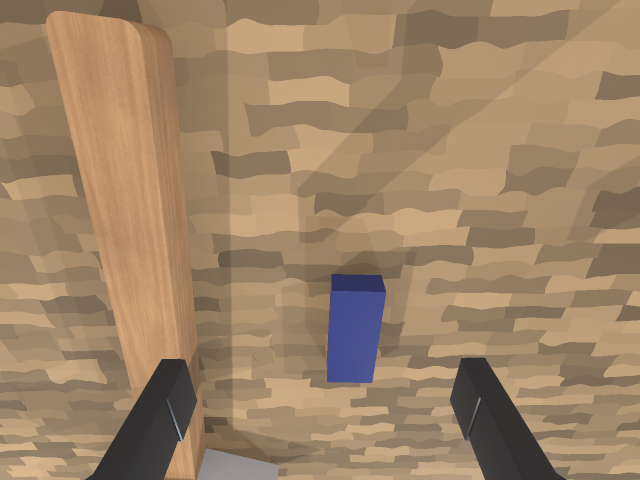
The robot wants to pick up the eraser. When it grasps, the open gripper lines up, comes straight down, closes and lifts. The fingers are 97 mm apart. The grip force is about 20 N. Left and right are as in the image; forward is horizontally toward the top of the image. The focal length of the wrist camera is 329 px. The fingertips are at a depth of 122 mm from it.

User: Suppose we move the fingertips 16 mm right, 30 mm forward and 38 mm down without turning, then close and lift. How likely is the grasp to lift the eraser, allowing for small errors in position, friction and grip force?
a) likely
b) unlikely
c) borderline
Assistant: b

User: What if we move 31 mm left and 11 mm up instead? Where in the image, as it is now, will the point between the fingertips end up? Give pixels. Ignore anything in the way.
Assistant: [232, 408]

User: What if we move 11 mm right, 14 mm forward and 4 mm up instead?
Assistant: [355, 361]

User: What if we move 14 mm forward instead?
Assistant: [323, 352]
